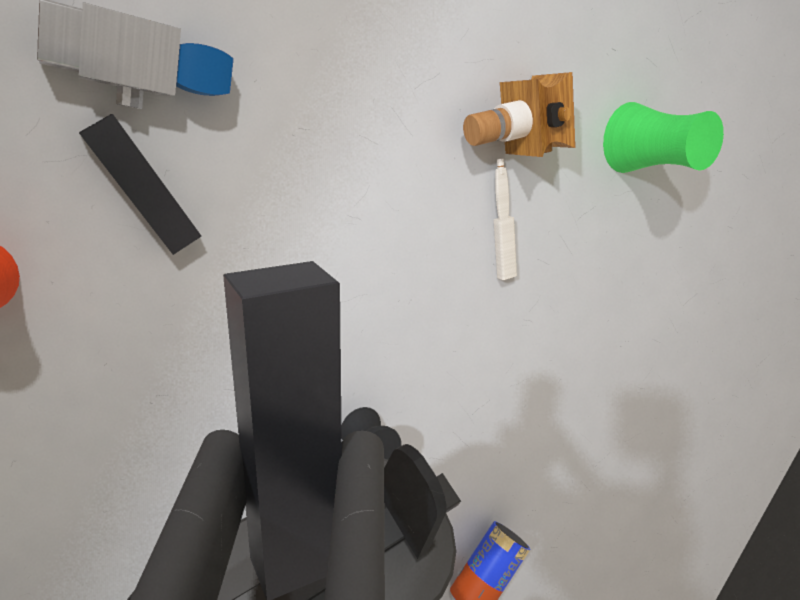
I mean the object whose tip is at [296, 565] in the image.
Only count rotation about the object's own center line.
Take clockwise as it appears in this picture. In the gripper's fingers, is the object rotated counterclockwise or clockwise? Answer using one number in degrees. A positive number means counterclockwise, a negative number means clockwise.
+28
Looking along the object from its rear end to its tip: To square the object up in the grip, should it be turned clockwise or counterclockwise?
clockwise
